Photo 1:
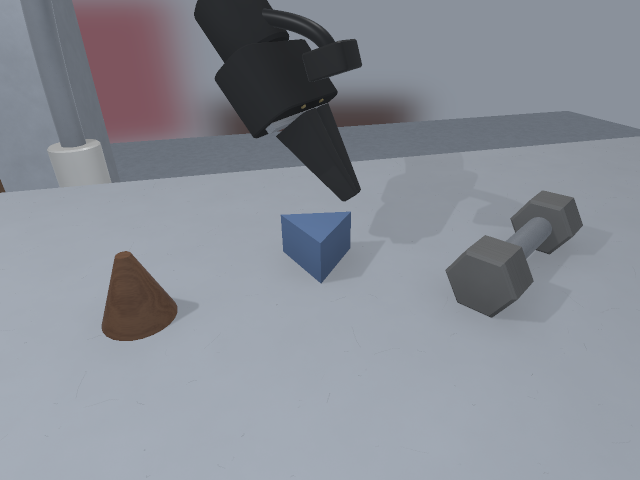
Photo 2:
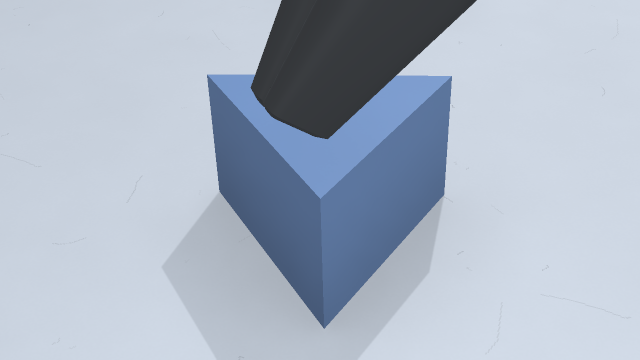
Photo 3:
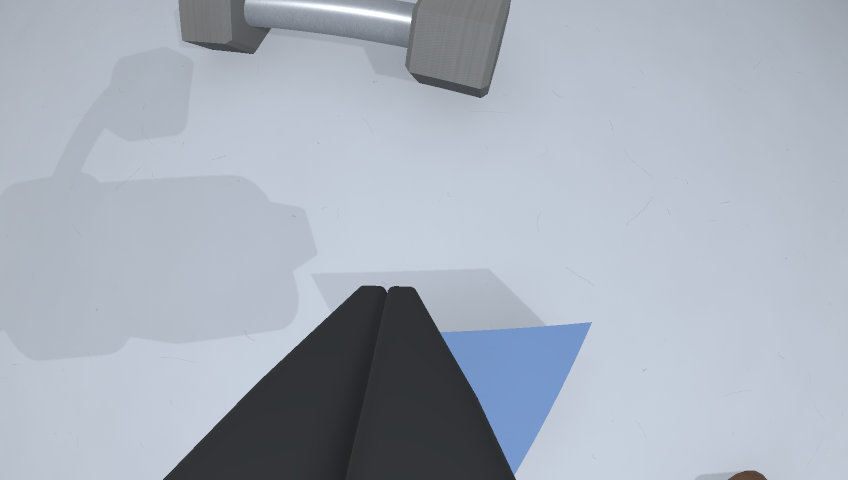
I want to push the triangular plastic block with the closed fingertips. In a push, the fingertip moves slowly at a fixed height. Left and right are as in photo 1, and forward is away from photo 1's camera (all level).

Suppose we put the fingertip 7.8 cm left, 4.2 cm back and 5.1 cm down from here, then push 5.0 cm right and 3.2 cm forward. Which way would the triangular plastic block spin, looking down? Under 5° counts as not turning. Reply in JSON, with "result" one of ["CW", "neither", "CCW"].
{"result": "neither"}
